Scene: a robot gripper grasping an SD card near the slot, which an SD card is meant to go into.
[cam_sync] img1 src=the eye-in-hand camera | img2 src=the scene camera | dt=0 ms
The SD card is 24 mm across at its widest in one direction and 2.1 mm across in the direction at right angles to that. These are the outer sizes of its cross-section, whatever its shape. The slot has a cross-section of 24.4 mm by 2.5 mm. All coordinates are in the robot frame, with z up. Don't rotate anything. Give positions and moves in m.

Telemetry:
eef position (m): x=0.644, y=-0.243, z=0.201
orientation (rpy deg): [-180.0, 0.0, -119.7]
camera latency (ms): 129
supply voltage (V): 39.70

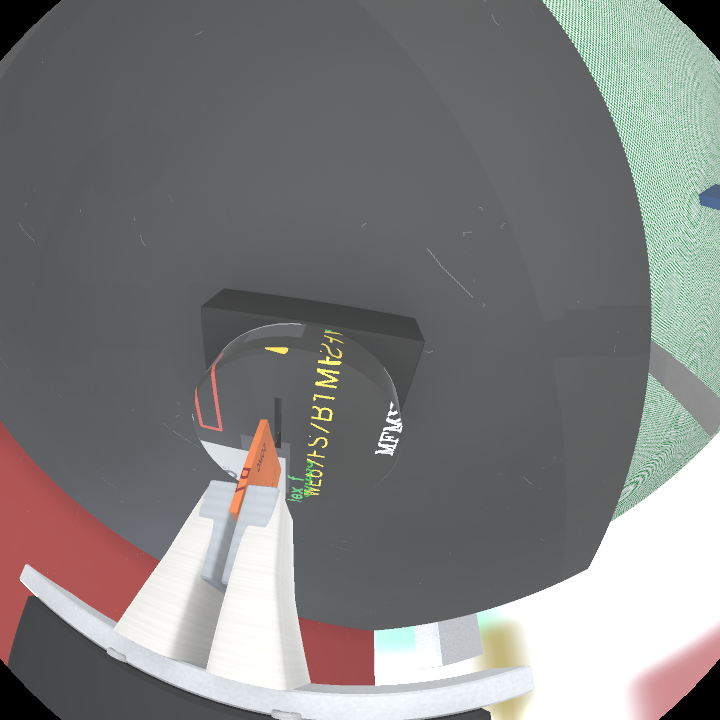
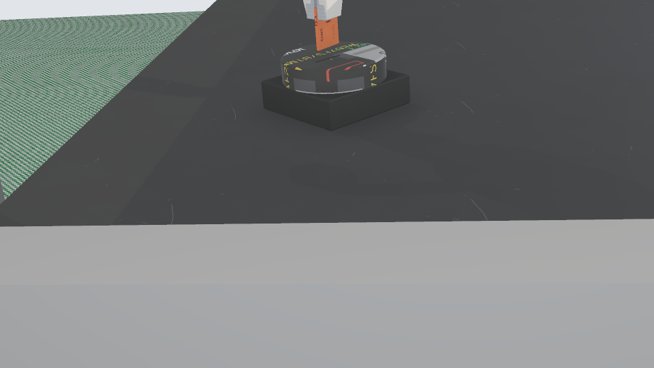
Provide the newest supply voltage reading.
39.70 V
